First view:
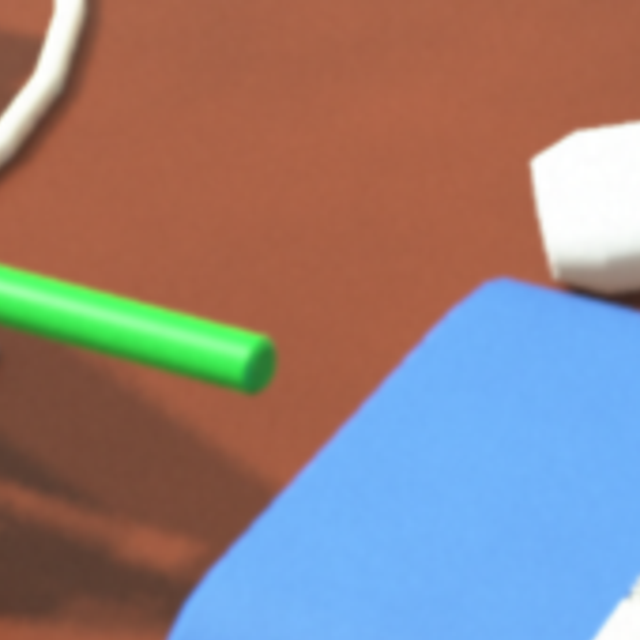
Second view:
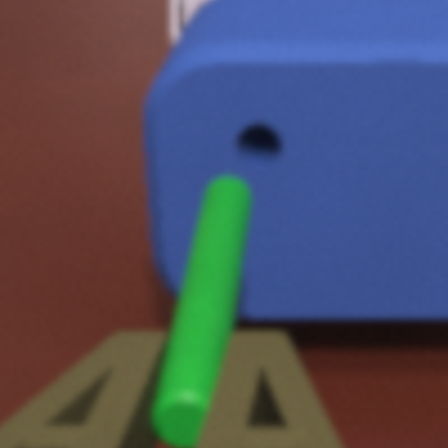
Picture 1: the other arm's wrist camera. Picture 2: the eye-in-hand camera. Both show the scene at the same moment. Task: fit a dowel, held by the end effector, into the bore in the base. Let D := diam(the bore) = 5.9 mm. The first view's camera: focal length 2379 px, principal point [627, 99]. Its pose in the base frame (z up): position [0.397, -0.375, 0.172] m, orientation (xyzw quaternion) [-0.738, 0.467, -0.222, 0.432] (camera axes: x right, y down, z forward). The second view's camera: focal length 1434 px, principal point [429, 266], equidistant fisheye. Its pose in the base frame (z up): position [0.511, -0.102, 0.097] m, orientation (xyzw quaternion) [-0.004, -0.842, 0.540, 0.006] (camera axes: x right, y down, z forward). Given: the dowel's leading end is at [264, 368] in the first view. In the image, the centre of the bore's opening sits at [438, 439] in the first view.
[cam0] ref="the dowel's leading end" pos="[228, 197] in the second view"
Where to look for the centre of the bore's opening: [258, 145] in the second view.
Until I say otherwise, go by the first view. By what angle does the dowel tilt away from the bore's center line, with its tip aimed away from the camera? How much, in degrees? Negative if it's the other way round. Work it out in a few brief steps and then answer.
Tip at [264, 368]
20 mm back along its center line: [89, 320]
If it were straight, that would be at [96, 319]
The difference has a component of 6.7 px nearer to the camera
At about 6.23 px/mm, that's 6.7 / 6.23 = 1.1 mm
Its back end leans asin(1.1 / 20) = 3° that way, so its tip points further from the camera
Answer: +3
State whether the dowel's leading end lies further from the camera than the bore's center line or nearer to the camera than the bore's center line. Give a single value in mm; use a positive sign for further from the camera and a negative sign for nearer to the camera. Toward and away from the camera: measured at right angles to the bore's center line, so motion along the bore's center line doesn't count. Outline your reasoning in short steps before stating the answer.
The first view: tip at [264, 368], bore at [438, 439]
The second view: tip at [228, 197], bore at [258, 145]
Let g be the gap along the axis, d the offset away from the first view's camera, and s the offset downward in the first view
s ≈ -1.7 mm
In the first view it looks 17.5 mm out along the axis: 0.88 g - 0.47 d = 17.5
In the second view it looks 6.7 mm out along the axis: 0.35 g + 0.83 d + 0.43 s = 6.7
Solving: g = 20.1 mm, d = 0.5 mm
Answer: +0.5
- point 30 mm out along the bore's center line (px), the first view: [171, 360]
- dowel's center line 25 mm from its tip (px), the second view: [211, 285]
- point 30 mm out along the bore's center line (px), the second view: [232, 239]
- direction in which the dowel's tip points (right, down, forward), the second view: [-0.06, -0.39, 0.92]
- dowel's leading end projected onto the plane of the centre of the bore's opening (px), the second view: [246, 139]
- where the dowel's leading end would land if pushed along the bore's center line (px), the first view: [446, 421]
